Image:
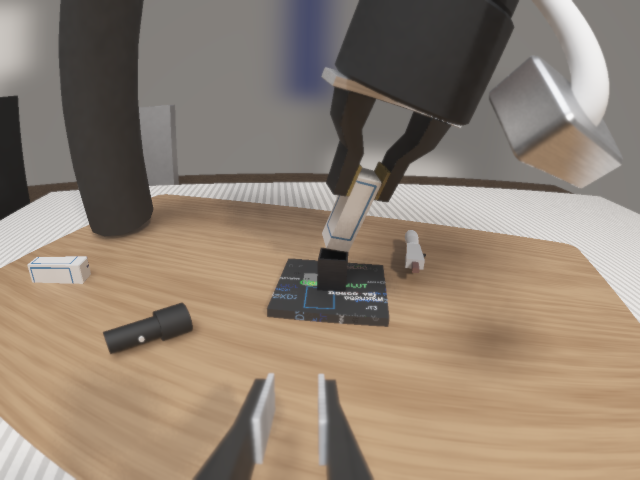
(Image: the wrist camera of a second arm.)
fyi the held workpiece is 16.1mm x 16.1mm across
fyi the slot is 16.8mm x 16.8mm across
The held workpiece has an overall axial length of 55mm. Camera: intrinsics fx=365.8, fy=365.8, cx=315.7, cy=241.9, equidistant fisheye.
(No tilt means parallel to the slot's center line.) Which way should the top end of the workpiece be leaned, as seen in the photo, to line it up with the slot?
Left
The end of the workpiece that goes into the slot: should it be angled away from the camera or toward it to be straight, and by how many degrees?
Toward the camera, 11.9°
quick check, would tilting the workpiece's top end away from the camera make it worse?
no
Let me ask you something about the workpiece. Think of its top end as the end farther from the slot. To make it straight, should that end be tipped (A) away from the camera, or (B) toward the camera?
A
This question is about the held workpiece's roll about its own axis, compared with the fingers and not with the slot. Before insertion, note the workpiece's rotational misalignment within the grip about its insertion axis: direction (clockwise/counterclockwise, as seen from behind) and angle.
Clockwise, 9.0°
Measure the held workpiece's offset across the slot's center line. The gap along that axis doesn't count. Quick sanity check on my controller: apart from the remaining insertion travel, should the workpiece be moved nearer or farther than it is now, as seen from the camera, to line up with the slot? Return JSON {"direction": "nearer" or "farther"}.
{"direction": "nearer"}
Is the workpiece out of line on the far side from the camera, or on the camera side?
On the far side from the camera, 5.8 mm.
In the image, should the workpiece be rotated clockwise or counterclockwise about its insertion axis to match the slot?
clockwise
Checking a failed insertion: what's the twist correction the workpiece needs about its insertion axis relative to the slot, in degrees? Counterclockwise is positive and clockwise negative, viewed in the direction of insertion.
-18.6°
